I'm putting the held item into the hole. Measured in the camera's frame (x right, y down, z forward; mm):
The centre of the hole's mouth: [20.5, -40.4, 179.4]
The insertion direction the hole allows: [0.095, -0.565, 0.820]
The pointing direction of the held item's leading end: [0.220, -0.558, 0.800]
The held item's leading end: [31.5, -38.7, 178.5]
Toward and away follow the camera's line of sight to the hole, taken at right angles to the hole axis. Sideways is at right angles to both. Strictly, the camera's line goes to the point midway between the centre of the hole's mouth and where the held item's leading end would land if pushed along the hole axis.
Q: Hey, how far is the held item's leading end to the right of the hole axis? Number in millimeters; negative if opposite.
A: 11
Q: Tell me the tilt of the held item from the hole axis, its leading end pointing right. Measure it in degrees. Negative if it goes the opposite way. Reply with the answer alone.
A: 7.2
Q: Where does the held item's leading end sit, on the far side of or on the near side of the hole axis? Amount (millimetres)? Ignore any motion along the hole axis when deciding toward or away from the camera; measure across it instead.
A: 2 mm to the far side
